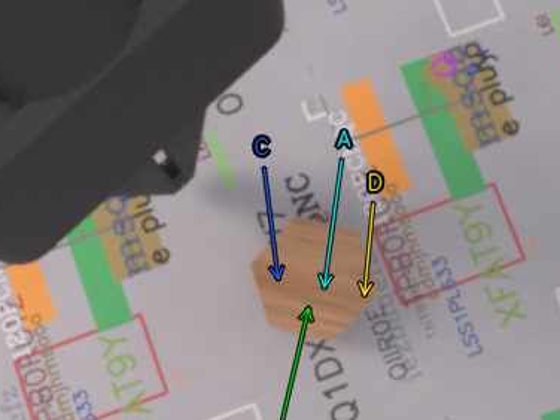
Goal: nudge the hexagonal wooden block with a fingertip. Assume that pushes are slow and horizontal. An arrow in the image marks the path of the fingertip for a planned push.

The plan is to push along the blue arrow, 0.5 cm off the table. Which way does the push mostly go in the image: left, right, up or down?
down

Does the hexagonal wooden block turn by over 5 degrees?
Yes.
